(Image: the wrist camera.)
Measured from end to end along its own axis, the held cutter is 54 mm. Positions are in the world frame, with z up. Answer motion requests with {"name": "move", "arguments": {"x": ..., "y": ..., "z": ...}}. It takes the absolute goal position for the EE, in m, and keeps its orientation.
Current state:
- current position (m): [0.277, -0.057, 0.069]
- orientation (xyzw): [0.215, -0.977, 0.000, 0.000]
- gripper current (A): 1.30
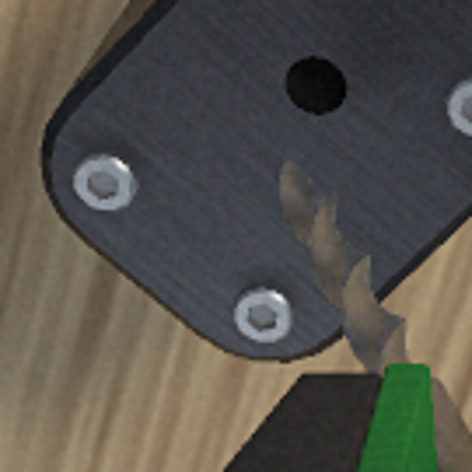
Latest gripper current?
1.30 A
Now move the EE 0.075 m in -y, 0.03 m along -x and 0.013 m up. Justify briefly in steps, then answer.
Now at [0.277, -0.057, 0.069]
Move by [-0.030, -0.075, 0.013]
x: 0.277 - 0.030 = 0.247
y: -0.057 - 0.075 = -0.132
z: 0.069 + 0.013 = 0.082
So: {"name": "move", "arguments": {"x": 0.247, "y": -0.132, "z": 0.082}}
